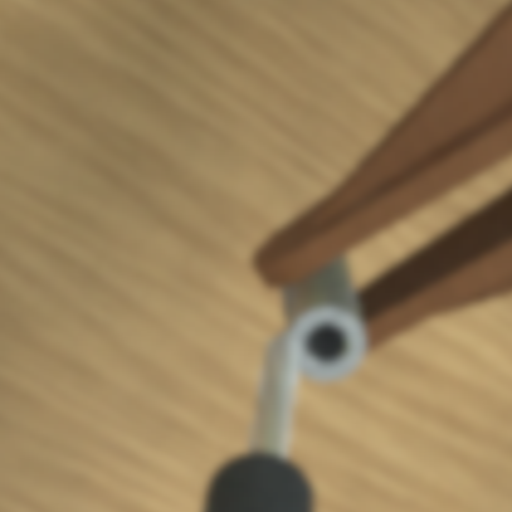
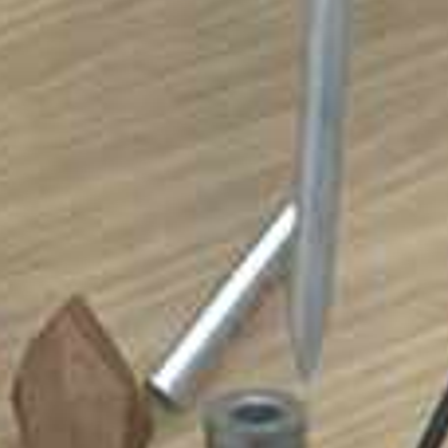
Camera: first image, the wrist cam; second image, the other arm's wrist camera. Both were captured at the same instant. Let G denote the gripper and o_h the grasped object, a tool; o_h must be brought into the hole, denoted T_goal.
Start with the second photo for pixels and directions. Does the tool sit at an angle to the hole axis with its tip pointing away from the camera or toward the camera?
toward
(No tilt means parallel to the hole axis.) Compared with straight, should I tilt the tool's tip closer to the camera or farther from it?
Farther from the camera.
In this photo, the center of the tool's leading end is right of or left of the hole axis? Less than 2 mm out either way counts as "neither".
right
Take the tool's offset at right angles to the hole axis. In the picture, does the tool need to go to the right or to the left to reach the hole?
It needs to go to the left.
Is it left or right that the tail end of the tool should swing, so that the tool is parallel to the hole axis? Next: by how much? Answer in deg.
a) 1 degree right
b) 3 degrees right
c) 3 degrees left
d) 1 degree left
c
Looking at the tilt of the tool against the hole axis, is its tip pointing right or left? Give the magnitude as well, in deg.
left, 3 degrees
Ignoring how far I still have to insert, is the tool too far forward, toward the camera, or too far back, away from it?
It's too far back.
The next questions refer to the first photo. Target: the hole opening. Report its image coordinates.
(326, 345)
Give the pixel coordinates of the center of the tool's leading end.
(285, 333)
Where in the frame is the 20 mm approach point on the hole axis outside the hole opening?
(339, 423)
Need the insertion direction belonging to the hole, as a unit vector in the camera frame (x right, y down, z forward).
[0.00, -0.51, 0.86]
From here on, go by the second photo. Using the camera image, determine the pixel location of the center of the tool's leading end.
(304, 383)
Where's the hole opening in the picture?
(256, 410)
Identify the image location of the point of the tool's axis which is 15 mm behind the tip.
(317, 191)
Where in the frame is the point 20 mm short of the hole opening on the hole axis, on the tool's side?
(257, 151)
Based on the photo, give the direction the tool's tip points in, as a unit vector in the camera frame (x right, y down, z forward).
[-0.05, 0.91, 0.40]
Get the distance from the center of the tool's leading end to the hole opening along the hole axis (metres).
0.0010 m
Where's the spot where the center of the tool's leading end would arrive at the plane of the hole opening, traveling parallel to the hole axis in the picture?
(303, 395)
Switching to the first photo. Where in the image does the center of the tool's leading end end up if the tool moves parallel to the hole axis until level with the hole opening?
(285, 329)
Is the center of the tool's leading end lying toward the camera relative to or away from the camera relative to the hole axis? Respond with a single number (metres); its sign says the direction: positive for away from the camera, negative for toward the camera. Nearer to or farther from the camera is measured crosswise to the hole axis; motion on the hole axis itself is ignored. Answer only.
-0.0023
